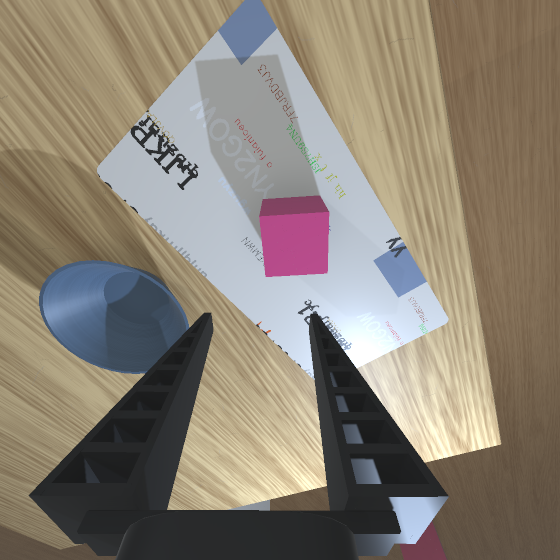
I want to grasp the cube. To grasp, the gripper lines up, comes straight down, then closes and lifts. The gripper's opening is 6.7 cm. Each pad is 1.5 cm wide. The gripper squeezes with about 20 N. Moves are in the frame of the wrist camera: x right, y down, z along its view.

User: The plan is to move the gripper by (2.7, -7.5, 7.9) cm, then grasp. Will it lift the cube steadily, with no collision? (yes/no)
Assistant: yes
